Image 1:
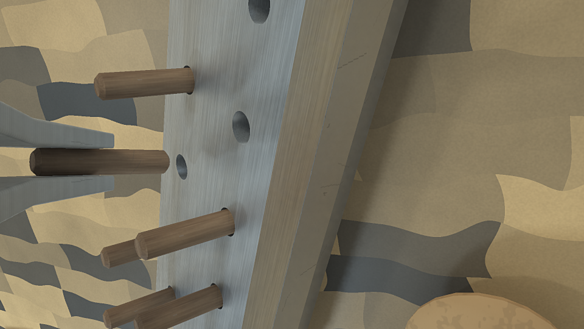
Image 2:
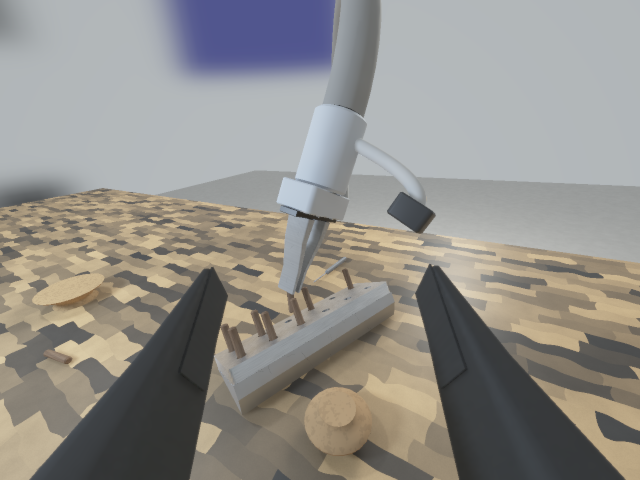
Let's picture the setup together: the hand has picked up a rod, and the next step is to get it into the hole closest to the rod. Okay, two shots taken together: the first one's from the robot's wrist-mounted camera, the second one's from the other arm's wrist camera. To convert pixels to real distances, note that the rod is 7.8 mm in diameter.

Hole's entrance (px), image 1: (181, 167)
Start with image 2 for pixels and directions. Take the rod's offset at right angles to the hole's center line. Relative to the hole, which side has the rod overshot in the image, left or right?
Right
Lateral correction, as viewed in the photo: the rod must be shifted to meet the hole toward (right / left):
Left
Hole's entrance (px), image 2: (288, 321)
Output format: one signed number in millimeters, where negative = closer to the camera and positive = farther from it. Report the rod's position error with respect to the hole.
-1.8
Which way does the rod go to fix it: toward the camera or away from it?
Away from the camera, 1.8 mm.
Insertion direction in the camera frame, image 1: [0.79, -0.18, 0.59]
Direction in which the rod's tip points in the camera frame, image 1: [0.70, 0.00, 0.71]
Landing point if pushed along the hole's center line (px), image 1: (188, 157)
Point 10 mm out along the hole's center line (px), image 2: (285, 313)
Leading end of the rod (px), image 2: (292, 312)
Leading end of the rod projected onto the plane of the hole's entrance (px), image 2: (294, 319)
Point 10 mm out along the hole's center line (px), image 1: (154, 172)
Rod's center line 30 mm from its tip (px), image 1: (70, 161)
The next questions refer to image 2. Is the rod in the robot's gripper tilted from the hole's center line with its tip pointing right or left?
Left
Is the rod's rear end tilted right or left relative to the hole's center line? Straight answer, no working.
Right
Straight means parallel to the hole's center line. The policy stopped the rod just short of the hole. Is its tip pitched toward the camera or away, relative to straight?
Its tip is pitched toward the camera.
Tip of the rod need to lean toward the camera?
No
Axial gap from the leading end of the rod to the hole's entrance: 8.1 mm
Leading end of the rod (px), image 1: (165, 161)
